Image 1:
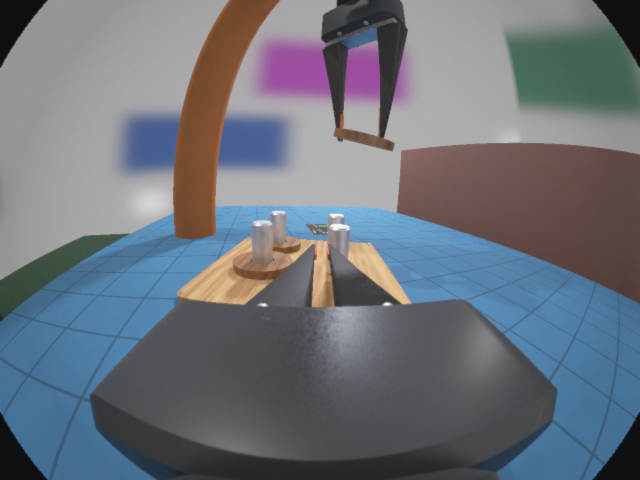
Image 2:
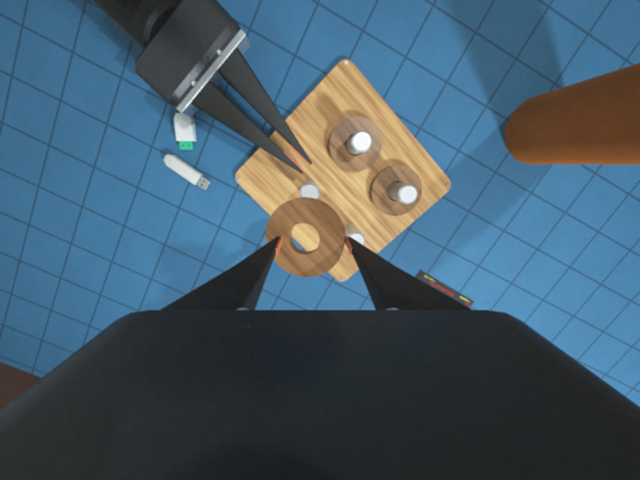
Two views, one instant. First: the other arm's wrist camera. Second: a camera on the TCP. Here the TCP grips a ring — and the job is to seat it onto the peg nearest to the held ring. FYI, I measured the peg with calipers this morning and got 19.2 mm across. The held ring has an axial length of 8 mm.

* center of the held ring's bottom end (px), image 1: (363, 143)
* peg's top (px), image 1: (339, 226)
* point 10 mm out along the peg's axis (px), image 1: (340, 214)
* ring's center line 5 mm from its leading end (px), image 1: (364, 138)
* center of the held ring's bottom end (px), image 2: (306, 236)
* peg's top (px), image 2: (309, 193)
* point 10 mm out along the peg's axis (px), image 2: (309, 194)
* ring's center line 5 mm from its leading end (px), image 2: (304, 238)
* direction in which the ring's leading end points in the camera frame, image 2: [0.23, -0.23, 0.95]
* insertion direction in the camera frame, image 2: [0.00, -0.24, 0.97]
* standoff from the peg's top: 75.4 mm
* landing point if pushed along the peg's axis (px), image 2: (307, 216)
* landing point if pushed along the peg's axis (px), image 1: (357, 224)

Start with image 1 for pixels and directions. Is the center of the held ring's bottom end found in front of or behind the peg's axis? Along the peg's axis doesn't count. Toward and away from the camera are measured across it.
behind

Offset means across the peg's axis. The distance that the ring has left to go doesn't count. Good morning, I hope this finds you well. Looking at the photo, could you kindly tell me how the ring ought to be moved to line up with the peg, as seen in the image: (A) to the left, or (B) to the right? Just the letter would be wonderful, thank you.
A

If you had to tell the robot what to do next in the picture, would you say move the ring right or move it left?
I'd say move it left.

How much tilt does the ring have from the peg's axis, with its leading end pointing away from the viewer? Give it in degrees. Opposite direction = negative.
9

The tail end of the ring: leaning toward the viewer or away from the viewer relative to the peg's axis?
toward
